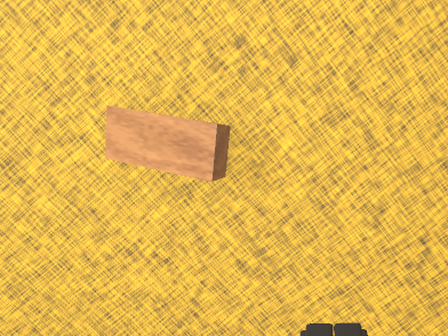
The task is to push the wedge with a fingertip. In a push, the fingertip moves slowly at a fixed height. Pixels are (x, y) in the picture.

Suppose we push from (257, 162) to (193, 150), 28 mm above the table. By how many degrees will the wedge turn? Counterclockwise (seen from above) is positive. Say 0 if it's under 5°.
0
